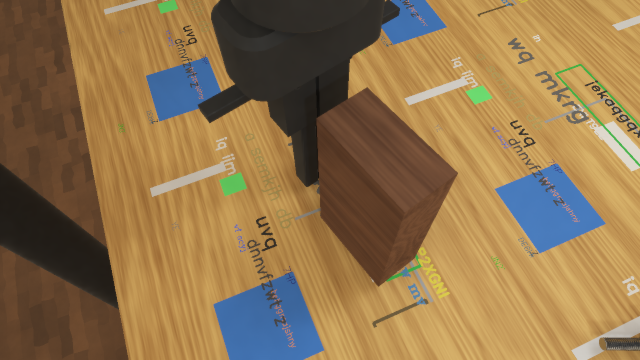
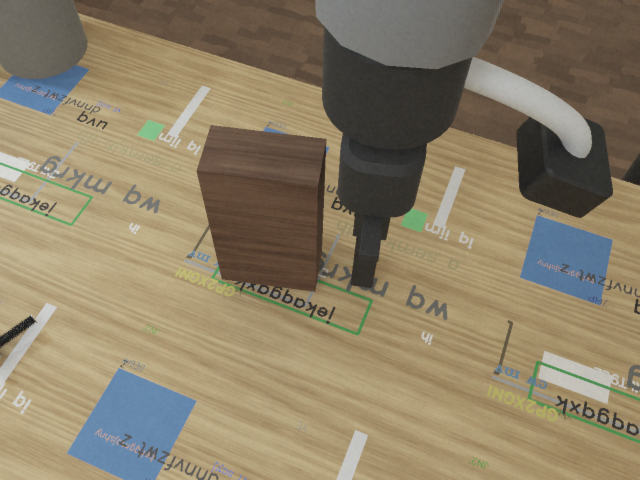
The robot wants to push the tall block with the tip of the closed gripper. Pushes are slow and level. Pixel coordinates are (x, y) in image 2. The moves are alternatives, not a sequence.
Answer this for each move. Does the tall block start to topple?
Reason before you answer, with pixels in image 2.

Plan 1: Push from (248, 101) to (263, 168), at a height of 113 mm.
Center of mass: (268, 216)
The push is 113 mm up, and the edge of the base is 19 mm past the center of mass.
Tipping takes table friction over about 0.2, and most tables have more.
Answer: Yes

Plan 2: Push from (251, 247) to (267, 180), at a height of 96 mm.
Center of mass: (268, 216)
The push is 96 mm up, and the edge of the base is 17 mm past the center of mass.
Tipping takes table friction over about 0.2, and most tables have more.
Answer: Yes

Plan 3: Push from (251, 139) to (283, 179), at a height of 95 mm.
Center of mass: (268, 216)
The push is 95 mm up, and the edge of the base is 20 mm past the center of mass.
Tipping takes table friction over about 0.2, and most tables have more.
Answer: Yes
